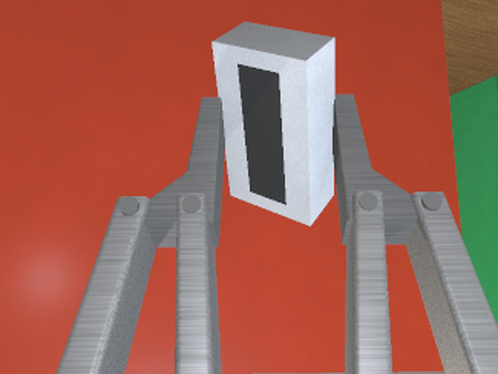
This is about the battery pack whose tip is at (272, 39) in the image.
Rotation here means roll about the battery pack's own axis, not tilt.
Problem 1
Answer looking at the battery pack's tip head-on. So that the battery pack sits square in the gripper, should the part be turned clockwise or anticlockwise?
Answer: anticlockwise
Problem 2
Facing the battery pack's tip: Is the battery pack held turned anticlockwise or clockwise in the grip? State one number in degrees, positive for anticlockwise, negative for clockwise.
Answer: -32
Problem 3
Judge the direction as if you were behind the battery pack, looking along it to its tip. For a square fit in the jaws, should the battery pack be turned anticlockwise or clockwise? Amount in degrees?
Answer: 32° clockwise
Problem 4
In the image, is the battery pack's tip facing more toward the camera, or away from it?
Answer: toward
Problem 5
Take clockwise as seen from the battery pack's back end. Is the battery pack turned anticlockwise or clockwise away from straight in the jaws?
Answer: anticlockwise
